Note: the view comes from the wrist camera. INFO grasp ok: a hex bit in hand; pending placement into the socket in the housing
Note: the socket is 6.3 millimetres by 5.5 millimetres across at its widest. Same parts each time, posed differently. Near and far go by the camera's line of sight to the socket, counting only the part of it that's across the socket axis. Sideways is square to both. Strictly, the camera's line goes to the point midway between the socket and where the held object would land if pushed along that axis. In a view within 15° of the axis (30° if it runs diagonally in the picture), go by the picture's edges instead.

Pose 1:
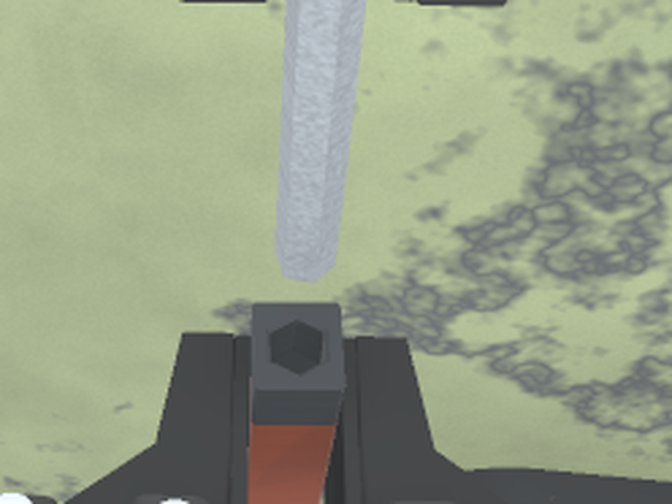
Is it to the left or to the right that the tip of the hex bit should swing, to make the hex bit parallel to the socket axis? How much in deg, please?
left, 1°
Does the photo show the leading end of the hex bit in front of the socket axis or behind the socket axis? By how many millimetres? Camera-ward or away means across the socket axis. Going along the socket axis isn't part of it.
behind, 3.8 mm
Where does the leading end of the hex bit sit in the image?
(304, 259)
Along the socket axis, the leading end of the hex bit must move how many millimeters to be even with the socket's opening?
9.8 mm

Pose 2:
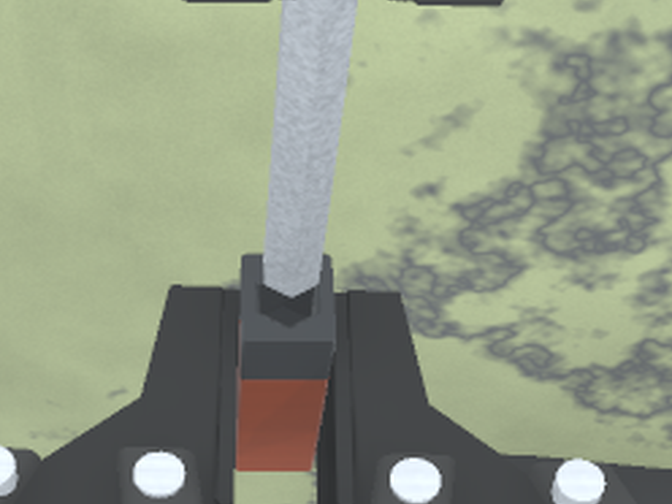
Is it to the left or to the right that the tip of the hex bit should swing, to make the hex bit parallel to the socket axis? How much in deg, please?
0°
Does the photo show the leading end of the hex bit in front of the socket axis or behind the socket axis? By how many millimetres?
0.0 mm
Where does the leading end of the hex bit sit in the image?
(290, 273)
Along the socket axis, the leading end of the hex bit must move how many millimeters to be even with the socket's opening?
4.3 mm

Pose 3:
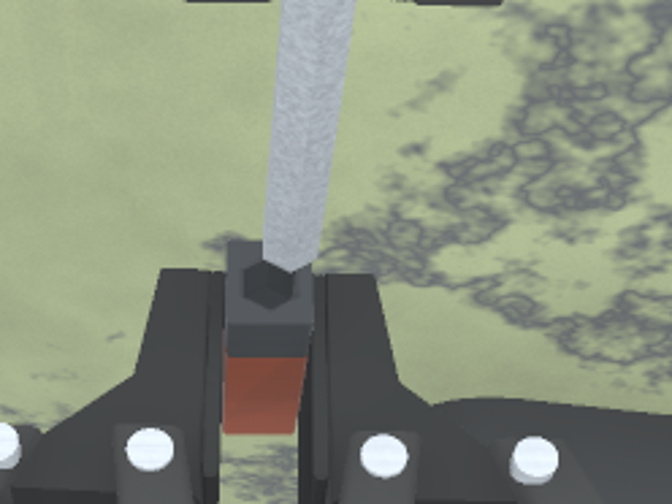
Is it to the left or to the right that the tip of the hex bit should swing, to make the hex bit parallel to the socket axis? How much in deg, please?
0°
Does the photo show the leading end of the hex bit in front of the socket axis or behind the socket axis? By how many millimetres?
in front, 3.0 mm
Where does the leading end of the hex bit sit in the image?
(289, 247)
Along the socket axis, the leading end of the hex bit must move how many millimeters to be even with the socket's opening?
12.7 mm

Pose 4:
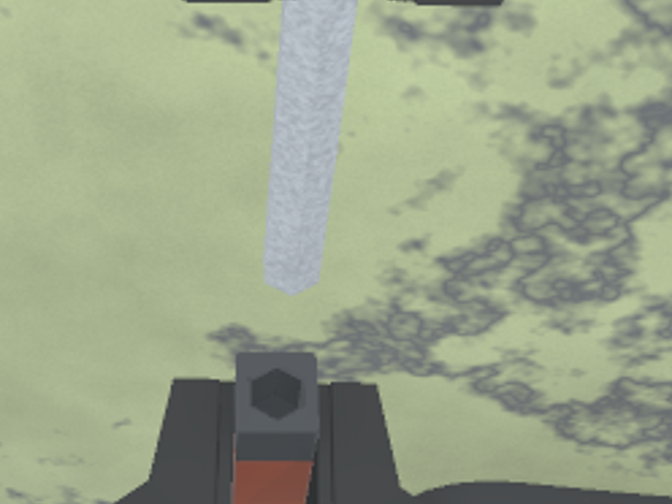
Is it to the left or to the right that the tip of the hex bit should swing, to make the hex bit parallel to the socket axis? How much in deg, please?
0°
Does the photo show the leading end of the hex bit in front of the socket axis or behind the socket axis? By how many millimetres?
0.0 mm
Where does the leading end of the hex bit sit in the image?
(290, 271)
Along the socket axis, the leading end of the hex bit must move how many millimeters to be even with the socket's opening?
25.0 mm

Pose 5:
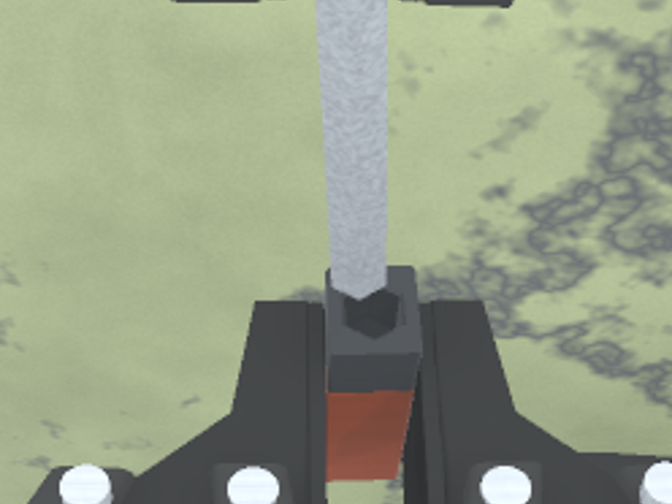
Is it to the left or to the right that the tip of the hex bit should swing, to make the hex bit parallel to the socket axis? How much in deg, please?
left, 3°
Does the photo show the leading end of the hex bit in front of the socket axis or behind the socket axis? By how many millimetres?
behind, 0.1 mm
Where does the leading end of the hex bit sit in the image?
(358, 275)
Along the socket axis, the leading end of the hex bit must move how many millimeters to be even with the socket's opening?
5.8 mm

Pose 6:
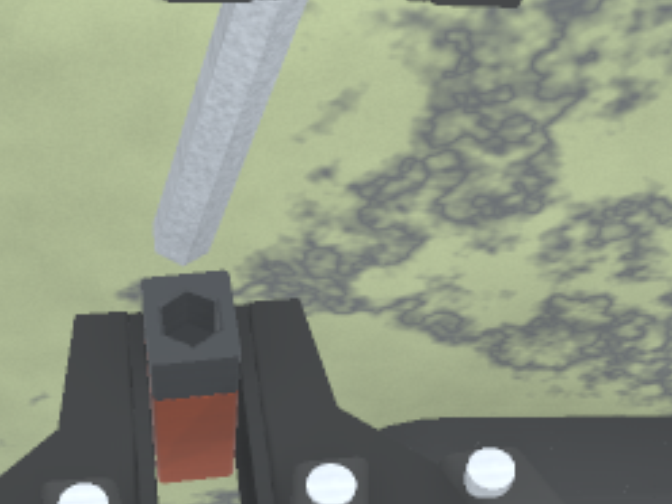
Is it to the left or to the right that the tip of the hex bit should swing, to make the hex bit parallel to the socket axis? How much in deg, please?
right, 10°
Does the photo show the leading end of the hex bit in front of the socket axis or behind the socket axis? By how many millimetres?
behind, 3.1 mm
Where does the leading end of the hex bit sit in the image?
(179, 240)
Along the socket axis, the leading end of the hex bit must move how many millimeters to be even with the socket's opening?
9.2 mm

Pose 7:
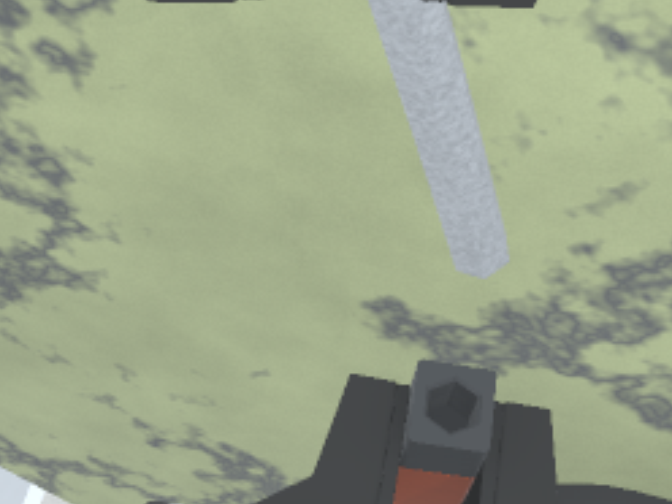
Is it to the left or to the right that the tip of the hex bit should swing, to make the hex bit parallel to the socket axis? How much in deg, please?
left, 17°
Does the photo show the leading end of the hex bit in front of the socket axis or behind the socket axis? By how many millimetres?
behind, 3.6 mm
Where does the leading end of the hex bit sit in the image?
(481, 254)
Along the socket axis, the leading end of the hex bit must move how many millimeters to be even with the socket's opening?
25.6 mm
